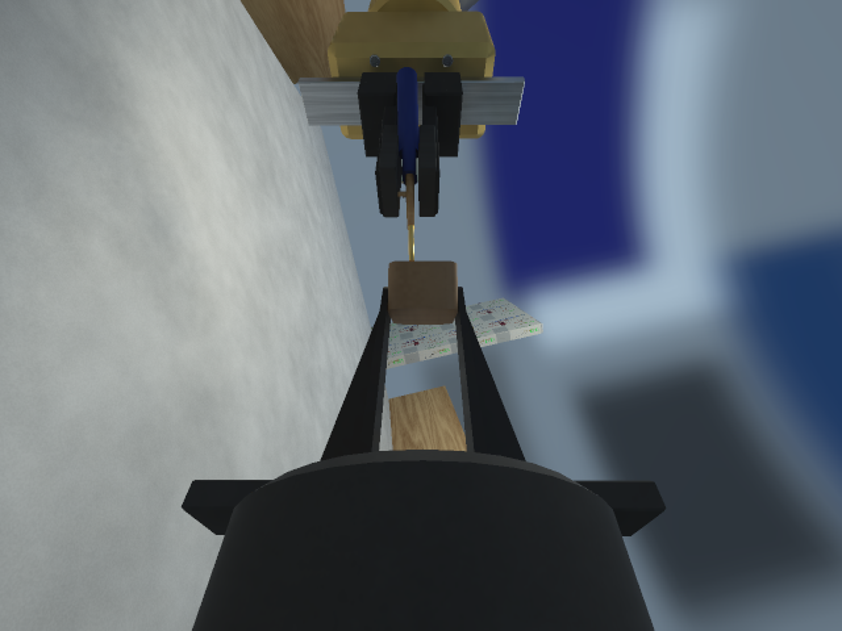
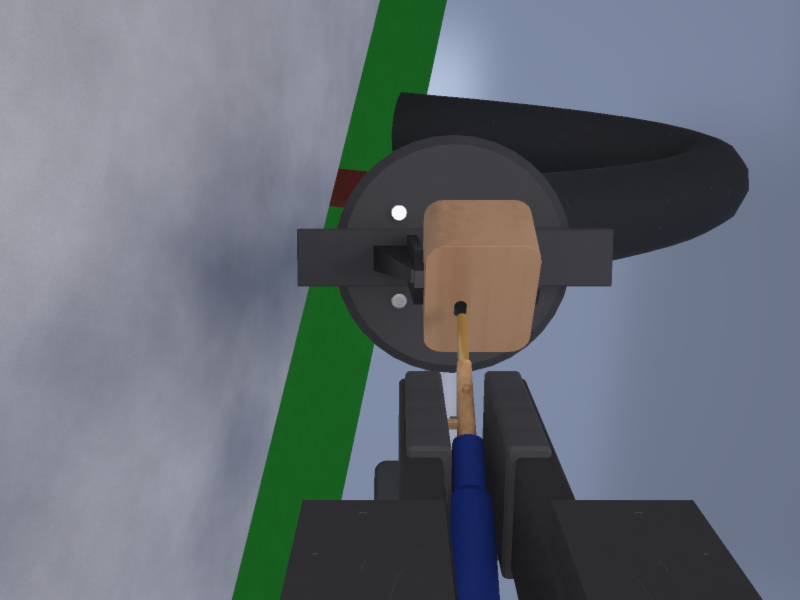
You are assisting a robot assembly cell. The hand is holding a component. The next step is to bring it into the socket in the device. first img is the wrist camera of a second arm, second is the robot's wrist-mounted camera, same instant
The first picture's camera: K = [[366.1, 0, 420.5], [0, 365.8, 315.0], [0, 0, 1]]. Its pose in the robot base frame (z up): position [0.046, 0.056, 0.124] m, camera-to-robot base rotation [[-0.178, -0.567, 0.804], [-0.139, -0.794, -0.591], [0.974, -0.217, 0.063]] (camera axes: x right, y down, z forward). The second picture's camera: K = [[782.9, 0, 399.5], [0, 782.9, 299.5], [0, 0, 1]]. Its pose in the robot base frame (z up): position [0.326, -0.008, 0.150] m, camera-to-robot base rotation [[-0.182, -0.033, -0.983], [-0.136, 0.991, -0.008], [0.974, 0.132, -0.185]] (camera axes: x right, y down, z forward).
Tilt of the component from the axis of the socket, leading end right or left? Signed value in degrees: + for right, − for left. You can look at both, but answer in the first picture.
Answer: +2
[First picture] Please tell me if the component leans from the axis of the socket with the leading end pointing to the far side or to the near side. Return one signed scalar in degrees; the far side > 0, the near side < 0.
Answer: +1
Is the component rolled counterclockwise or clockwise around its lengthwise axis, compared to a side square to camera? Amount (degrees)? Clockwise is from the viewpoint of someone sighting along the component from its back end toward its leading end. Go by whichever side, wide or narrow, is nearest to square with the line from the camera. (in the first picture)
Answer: Can't tell exactly from this view: somewhere between 13° clockwise and 42° counterclockwise. I'd look again from closer, or from another side.
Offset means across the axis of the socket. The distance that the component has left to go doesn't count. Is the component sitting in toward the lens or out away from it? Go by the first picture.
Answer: out
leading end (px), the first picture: (411, 261)
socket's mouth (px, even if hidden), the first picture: (411, 272)
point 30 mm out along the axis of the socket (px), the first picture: (412, 196)
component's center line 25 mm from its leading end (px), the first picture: (410, 198)
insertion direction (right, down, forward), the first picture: [0.00, 0.98, -0.19]
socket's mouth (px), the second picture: (460, 309)
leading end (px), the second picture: (461, 320)
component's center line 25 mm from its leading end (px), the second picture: (465, 416)
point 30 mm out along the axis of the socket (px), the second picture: (469, 420)
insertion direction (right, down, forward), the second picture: [0.00, -0.66, 0.75]
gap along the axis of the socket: 4.5 mm
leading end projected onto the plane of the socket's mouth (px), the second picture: (460, 305)
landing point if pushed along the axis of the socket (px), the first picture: (411, 273)
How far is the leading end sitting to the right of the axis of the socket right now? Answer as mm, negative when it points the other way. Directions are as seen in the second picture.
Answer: +0.1
